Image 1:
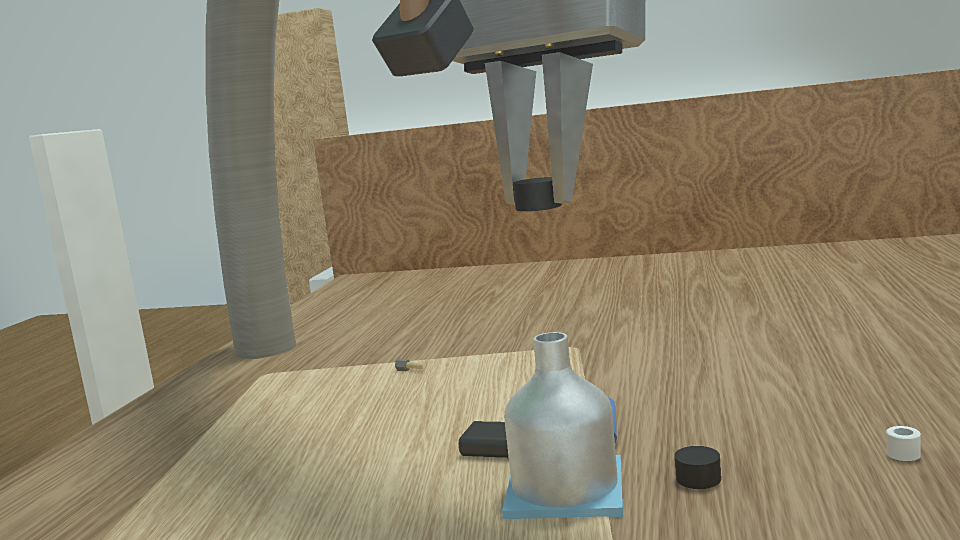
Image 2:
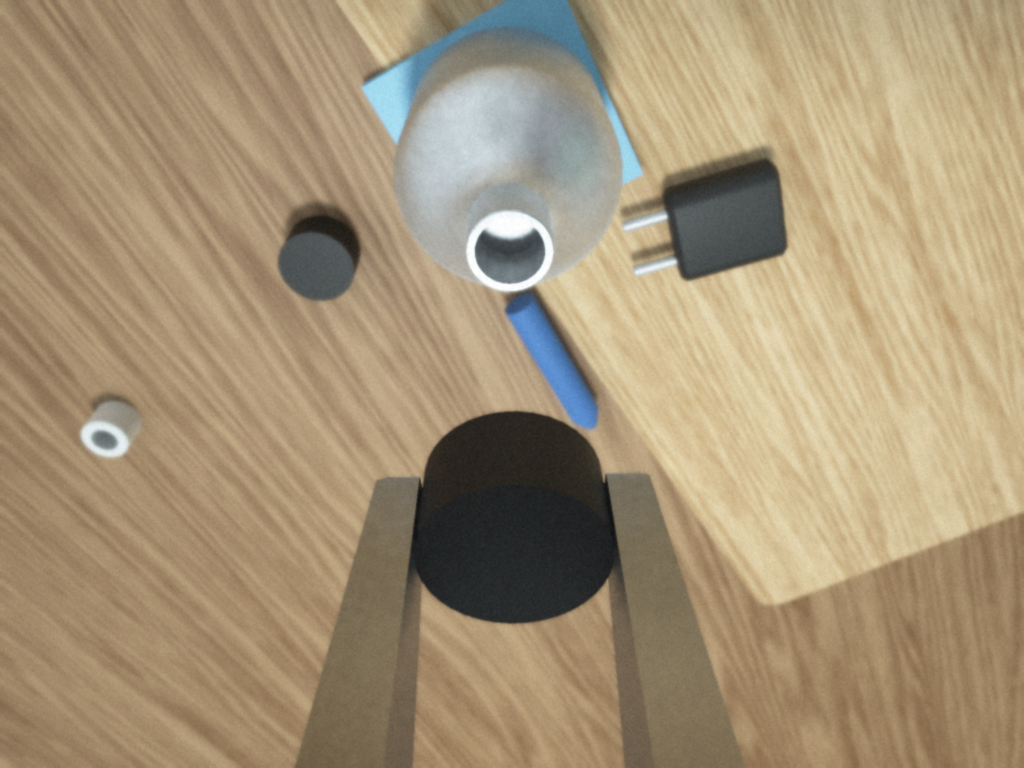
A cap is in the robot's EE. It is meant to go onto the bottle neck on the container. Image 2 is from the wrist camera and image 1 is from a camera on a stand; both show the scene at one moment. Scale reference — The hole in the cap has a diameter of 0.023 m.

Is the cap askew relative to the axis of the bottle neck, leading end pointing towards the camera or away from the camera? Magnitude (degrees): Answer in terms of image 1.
0°

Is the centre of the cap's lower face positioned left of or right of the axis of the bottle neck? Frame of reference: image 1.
Right

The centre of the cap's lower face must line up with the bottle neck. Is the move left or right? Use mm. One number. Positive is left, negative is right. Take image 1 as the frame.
0.8

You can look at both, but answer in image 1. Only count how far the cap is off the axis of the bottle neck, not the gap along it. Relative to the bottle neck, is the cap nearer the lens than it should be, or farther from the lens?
Farther

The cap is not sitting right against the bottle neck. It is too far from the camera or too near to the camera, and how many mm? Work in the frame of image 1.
Too far from the camera, by 0.7 mm.
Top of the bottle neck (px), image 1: [550, 337]
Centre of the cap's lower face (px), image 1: [538, 207]
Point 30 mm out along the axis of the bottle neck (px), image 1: [545, 289]
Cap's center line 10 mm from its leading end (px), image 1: [537, 190]
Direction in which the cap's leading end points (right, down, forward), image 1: [0.11, 0.97, 0.20]
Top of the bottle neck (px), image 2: [509, 252]
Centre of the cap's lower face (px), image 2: [513, 480]
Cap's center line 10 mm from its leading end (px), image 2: [513, 527]
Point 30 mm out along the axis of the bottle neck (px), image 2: [511, 314]
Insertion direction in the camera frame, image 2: [-0.01, -0.57, 0.82]
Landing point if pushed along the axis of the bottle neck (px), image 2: [508, 256]
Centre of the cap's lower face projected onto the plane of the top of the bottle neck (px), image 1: [551, 336]
